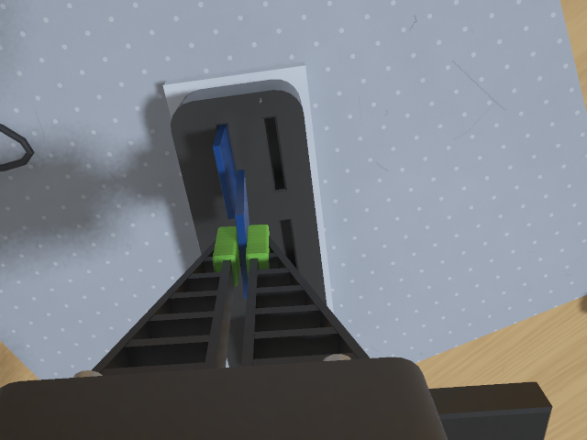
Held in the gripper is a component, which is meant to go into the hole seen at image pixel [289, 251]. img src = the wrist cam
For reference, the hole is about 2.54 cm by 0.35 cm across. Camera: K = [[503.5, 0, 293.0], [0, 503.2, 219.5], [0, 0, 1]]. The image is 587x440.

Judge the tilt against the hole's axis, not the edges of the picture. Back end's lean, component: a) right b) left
a
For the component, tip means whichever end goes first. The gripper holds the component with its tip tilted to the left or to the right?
The tip is tilted to the left.
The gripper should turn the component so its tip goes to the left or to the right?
So the tip goes to the right.
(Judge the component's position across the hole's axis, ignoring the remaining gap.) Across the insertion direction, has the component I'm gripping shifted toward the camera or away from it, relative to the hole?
It has shifted toward the camera.
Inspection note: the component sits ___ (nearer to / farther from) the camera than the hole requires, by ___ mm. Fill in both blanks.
Nearer to, 27.6 mm
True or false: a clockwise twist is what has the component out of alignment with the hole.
True
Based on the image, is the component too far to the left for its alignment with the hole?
Yes
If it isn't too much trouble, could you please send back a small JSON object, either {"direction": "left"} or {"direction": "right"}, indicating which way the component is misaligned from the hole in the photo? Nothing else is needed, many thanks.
{"direction": "left"}
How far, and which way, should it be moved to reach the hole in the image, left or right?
15.1 mm right
